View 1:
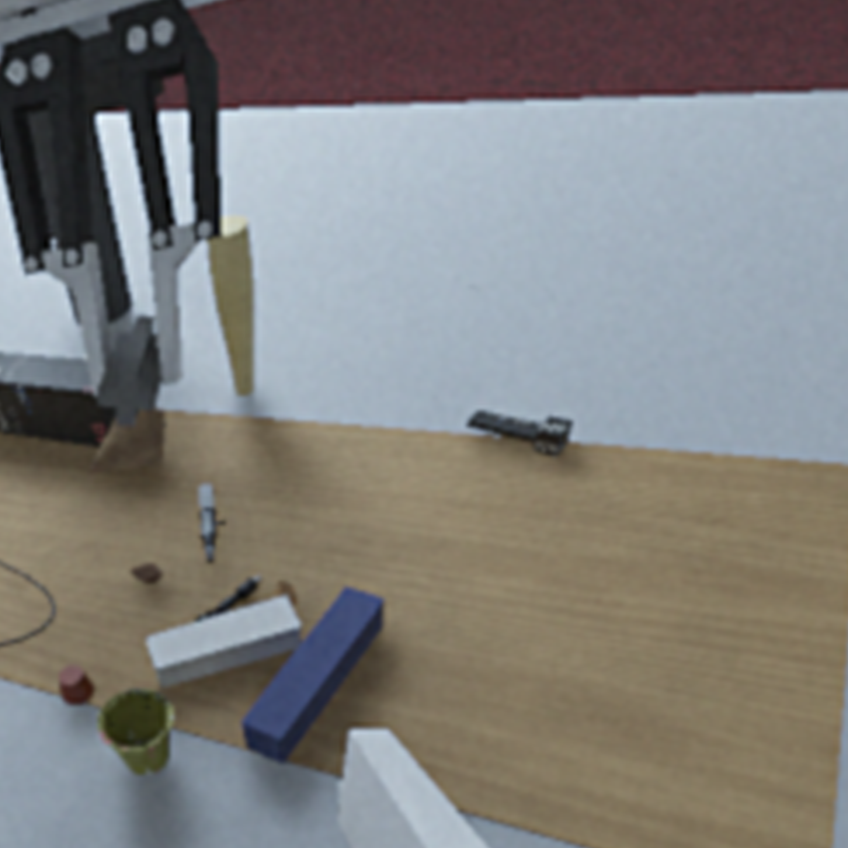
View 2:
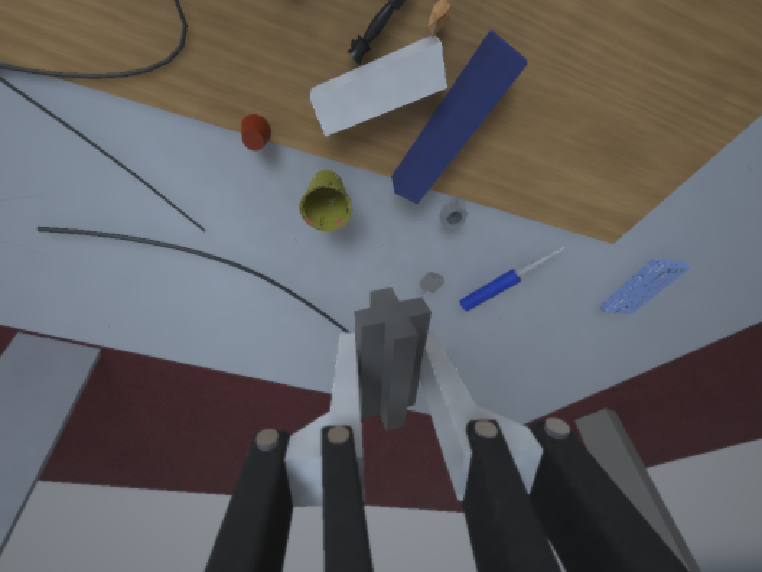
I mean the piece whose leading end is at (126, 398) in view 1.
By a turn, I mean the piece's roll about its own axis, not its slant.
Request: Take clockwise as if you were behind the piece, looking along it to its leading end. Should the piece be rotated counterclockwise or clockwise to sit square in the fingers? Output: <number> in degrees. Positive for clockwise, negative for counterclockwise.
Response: 14
